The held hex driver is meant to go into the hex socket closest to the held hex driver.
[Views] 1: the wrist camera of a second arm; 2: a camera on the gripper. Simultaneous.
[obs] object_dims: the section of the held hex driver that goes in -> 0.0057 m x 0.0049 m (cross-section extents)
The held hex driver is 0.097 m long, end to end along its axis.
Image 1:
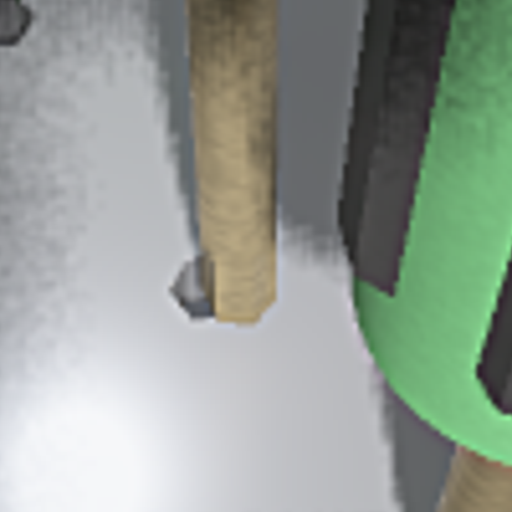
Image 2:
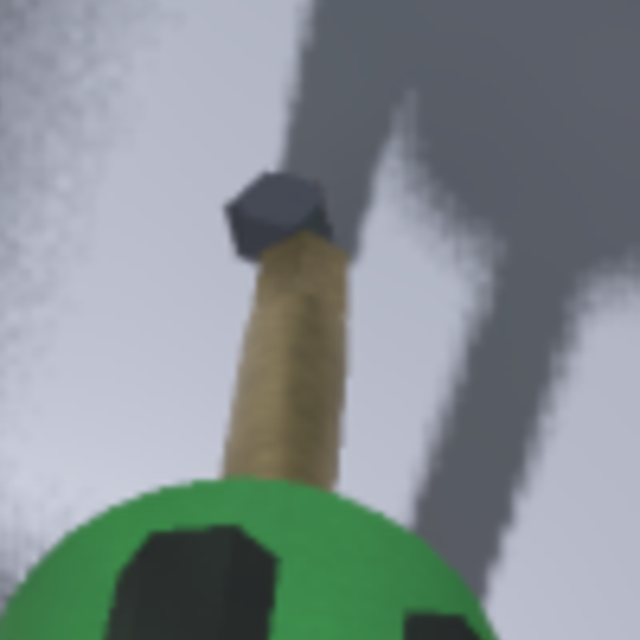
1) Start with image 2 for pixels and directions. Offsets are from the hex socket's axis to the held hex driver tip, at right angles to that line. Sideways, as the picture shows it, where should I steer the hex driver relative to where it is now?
Further left
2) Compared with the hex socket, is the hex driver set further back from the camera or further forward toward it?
Further back
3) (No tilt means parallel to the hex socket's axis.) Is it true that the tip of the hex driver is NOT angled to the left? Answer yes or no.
yes
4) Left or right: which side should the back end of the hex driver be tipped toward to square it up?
Right
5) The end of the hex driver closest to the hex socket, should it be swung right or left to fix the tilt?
It should be swung left.
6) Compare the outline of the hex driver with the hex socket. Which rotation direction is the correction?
Counterclockwise
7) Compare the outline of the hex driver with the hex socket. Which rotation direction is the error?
Clockwise
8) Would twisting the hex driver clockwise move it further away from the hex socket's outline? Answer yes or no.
Yes
